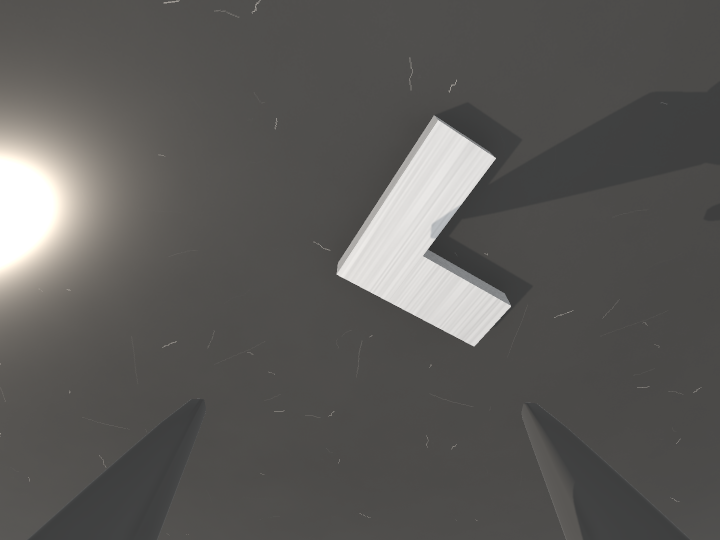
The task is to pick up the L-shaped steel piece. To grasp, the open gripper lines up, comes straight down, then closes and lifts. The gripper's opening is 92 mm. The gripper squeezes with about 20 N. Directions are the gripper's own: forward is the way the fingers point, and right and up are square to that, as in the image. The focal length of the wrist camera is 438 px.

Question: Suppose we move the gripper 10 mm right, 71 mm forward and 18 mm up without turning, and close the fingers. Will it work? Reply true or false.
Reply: true

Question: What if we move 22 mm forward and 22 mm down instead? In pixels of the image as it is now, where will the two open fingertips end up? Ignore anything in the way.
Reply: [234, 403] and [492, 406]

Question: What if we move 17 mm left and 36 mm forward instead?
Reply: [191, 330] and [445, 333]

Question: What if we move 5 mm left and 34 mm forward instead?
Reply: [222, 334] and [479, 337]

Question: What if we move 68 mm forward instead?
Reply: [256, 286] and [472, 288]

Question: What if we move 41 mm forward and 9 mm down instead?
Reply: [243, 343] and [484, 345]

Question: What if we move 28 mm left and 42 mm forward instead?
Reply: [168, 320] and [412, 323]
